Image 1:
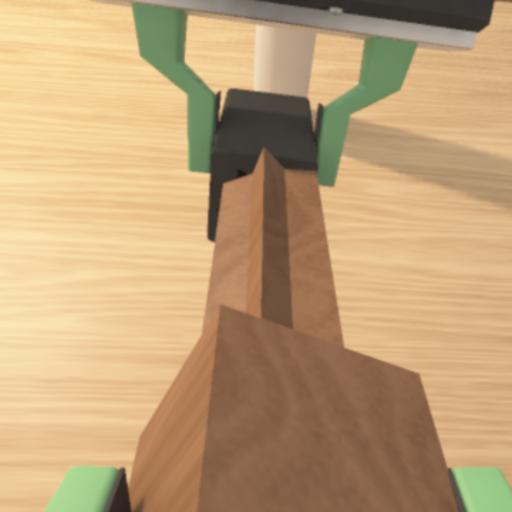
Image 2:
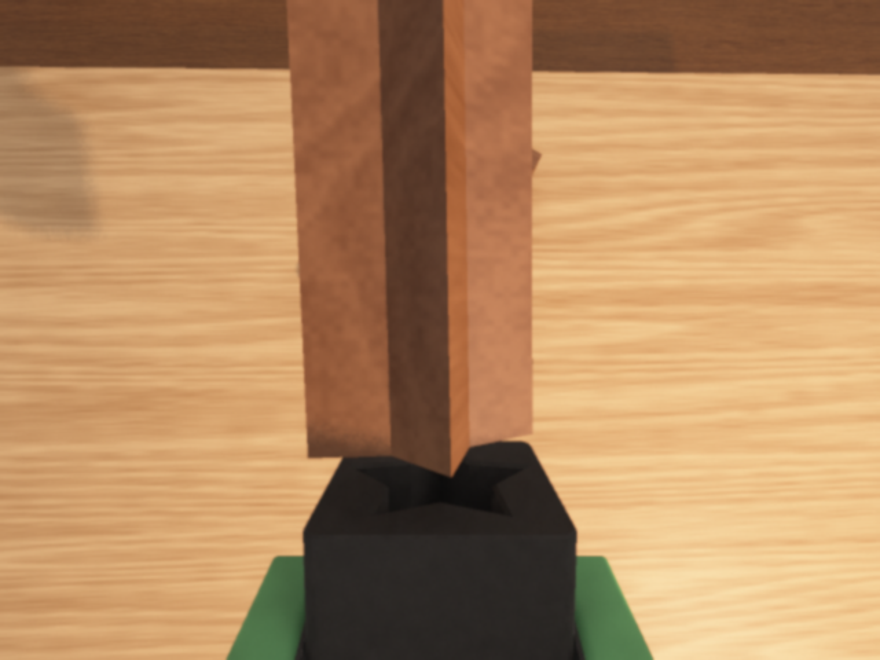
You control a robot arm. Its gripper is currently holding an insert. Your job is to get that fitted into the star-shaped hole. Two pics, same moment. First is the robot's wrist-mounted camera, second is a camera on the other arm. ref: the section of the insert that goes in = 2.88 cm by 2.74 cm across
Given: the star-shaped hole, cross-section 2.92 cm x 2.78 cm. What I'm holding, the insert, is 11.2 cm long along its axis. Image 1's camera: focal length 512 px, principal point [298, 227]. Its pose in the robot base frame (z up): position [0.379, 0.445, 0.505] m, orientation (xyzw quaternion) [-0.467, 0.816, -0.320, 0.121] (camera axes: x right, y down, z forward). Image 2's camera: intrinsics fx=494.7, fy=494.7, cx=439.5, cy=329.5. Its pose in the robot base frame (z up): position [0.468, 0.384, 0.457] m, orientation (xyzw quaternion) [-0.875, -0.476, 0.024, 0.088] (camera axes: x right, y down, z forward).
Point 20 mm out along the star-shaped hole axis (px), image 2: [440, 353]

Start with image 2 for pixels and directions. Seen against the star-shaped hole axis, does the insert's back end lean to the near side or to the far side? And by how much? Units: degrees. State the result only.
0 degrees

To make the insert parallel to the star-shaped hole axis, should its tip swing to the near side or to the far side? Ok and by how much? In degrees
0 degrees
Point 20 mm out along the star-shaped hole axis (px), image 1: [258, 237]
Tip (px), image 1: [272, 190]
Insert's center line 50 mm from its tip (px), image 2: [409, 41]

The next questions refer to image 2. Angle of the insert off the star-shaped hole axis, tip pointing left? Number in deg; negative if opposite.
-1

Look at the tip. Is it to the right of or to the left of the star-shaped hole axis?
Left

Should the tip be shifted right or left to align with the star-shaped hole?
Right
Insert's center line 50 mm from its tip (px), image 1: [273, 300]
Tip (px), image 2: [418, 434]

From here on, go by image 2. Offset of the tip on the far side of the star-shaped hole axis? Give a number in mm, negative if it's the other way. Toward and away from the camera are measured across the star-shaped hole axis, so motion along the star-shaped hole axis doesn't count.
-11.9
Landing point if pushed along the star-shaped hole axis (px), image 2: [418, 512]
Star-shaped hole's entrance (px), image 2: [440, 476]
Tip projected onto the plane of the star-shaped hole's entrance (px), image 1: [272, 173]
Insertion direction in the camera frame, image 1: [-0.03, -0.56, 0.83]
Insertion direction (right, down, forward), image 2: [0.00, 0.99, 0.10]
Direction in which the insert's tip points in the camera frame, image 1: [-0.05, -0.57, 0.82]
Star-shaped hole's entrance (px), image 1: [260, 203]

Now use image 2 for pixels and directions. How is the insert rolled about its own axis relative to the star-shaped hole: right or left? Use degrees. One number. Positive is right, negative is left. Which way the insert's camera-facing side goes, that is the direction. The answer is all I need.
-20

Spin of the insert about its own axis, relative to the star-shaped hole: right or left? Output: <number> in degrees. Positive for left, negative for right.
20
